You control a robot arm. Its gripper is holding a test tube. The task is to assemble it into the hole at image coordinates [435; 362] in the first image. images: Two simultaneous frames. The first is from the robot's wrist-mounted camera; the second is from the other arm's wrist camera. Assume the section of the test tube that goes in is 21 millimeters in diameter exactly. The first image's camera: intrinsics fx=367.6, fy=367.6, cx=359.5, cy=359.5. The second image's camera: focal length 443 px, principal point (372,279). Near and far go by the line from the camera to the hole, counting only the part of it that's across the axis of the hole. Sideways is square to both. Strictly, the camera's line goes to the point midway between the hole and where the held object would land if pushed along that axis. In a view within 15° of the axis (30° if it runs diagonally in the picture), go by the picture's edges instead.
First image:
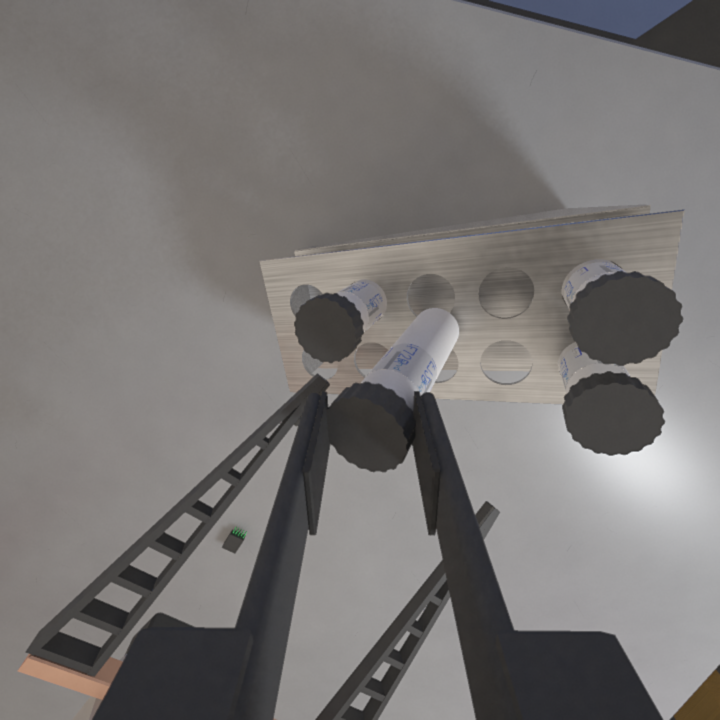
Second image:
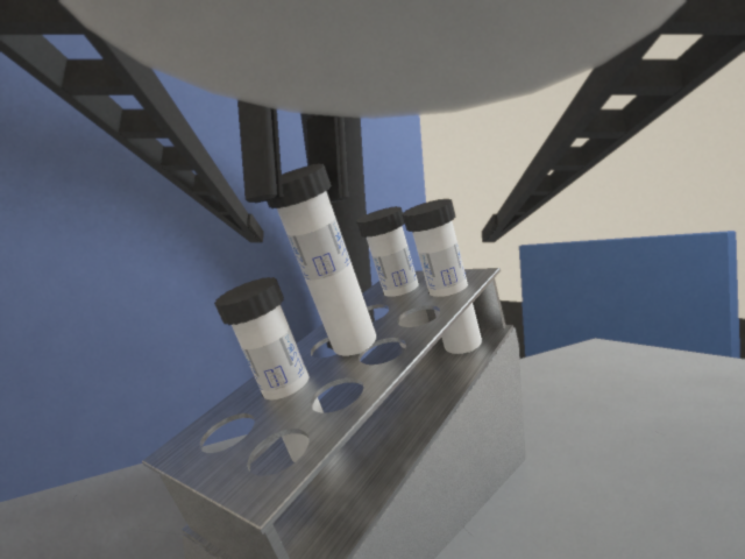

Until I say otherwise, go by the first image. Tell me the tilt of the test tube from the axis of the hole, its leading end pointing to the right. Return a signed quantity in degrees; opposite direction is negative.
+2

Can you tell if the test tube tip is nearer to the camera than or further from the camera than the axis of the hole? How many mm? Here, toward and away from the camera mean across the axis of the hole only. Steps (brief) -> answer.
The first image: leading end at (436,329), hole at (435,362)
The second image: leading end at (355,343), hole at (382,350)
Let g be the gap along the axis, d the offset away from the first image's camera, and s the offset to the right in the first image
s ≈ -6.6 mm
In the first image it looks -14.4 mm out along the axis: 0.43 g + 0.9 d + 0.04 s = -14.4
In the second image it looks 7.3 mm out along the axis: 0.89 g - 0.44 d + 0.13 s = 7.3
Solving: g = 1.1 mm, d = -16.2 mm
=> 16.2 mm nearer

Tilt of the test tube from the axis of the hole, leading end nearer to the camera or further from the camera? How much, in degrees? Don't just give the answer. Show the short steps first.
Leading end at (436,329)
50 mm back along its center line: (400,381)
If it were straight, that would be at (410,373)
The difference has a component of 12.2 px further from the camera
At about 2.5 px/mm, that's 12.2 / 2.5 = 4.9 mm
Its tail end leans asin(4.9 / 50) = 6° that way, so its leading end points nearer to the camera
=> 6° nearer
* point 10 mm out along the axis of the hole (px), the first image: (431,371)
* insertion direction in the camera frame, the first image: [0.36, -0.38, 0.85]
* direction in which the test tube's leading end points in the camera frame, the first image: [0.42, -0.44, 0.79]
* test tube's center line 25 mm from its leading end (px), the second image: (338,298)
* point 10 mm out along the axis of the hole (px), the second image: (375,331)
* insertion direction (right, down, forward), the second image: [0.29, 0.90, 0.31]
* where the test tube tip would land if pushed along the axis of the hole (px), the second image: (355,345)
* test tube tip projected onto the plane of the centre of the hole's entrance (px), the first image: (436,328)
